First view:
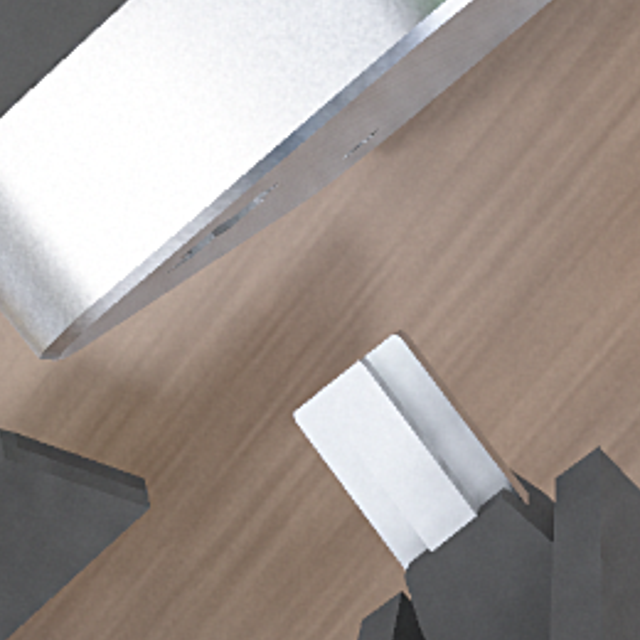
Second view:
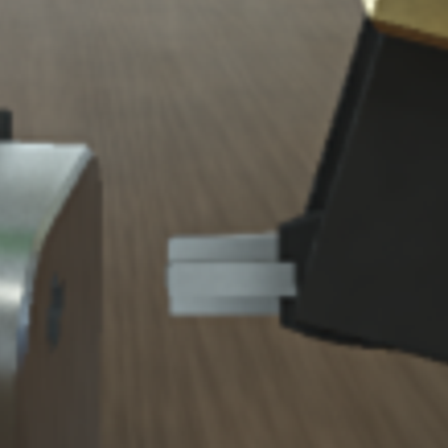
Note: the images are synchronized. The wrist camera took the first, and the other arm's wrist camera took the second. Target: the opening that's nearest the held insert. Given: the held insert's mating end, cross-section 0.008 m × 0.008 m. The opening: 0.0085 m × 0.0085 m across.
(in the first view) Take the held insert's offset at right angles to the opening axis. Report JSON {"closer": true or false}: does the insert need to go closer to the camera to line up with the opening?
{"closer": false}

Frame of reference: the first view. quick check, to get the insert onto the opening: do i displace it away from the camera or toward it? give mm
away from the camera, 5 mm

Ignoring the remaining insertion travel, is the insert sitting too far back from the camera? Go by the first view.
No.

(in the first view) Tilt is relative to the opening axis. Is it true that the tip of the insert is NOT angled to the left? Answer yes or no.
yes

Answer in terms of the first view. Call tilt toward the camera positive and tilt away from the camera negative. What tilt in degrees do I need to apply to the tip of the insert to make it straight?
+5°
